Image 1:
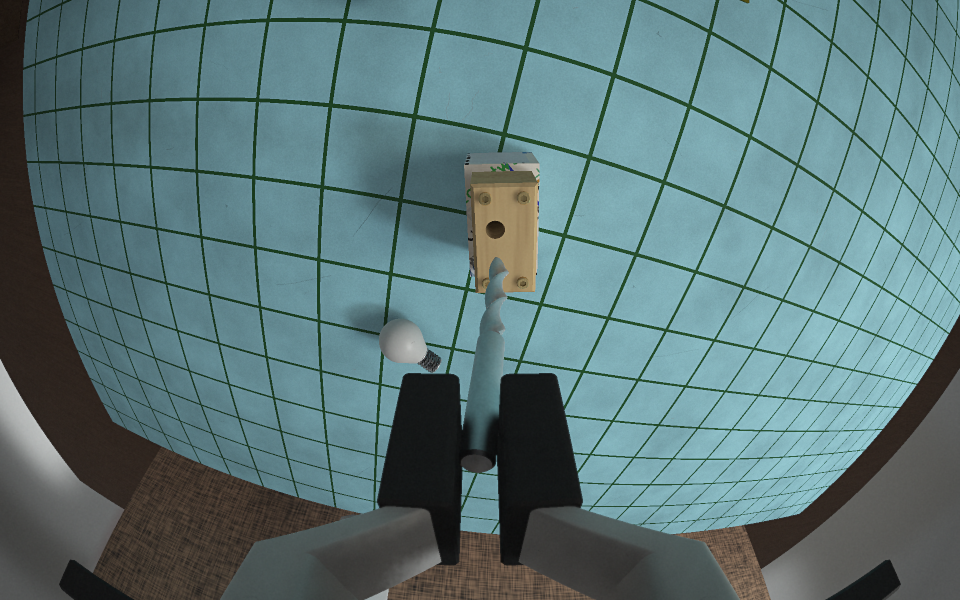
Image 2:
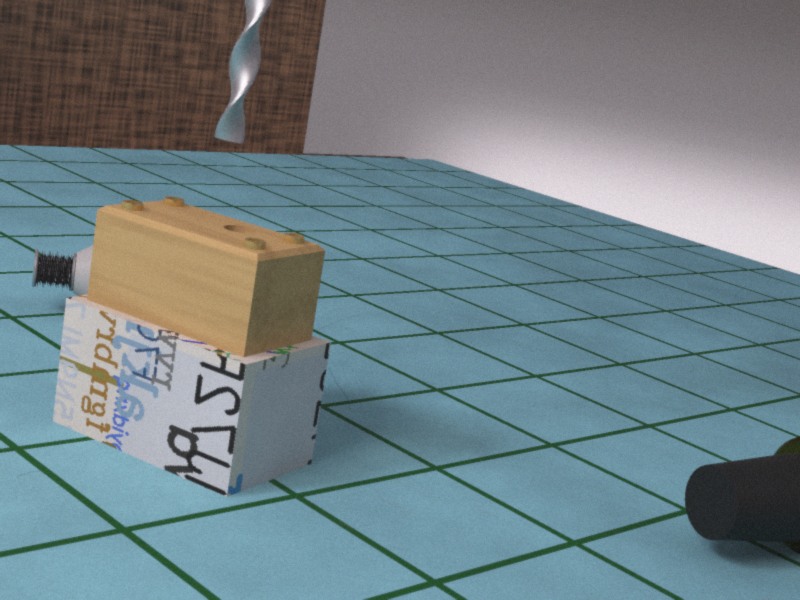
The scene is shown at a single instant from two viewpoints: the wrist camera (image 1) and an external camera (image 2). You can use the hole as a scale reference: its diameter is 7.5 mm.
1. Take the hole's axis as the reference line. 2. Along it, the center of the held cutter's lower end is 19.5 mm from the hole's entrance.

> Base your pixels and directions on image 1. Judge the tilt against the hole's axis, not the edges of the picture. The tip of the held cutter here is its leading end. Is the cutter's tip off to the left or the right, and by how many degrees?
The right, 4°
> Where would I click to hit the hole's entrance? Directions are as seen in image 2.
(239, 229)
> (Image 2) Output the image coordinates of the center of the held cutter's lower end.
(228, 140)
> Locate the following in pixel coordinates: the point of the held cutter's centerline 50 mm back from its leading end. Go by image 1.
(489, 352)
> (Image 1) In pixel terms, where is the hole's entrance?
(495, 229)
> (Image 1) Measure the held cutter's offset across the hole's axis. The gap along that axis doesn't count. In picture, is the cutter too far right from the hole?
Yes
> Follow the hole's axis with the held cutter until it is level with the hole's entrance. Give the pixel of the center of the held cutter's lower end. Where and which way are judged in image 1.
(498, 243)
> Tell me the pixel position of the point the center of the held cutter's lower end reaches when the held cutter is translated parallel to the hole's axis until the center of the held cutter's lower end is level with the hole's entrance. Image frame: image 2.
(217, 223)
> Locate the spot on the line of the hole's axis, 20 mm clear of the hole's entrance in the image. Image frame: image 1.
(496, 250)
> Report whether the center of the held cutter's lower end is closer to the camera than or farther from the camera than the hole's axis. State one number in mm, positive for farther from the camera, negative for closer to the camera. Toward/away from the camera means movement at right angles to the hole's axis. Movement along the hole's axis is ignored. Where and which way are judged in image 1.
5.9
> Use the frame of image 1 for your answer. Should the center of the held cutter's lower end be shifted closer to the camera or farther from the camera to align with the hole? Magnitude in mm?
Closer, 5.9 mm
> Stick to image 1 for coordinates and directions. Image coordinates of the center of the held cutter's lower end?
(499, 265)
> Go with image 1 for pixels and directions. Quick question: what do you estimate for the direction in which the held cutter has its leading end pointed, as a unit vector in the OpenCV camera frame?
[0.09, -0.49, 0.87]
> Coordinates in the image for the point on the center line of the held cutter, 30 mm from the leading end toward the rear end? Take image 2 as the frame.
(255, 9)
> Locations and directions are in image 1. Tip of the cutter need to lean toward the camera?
Yes
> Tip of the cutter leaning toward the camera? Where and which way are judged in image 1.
No
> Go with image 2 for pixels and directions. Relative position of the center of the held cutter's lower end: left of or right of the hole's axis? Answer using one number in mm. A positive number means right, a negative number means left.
-5.3
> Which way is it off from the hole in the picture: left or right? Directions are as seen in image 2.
Left
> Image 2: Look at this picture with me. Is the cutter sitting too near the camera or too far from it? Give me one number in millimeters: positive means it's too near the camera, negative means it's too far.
-2.7 mm
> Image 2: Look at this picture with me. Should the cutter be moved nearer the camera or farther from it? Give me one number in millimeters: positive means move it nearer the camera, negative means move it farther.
+2.7 mm
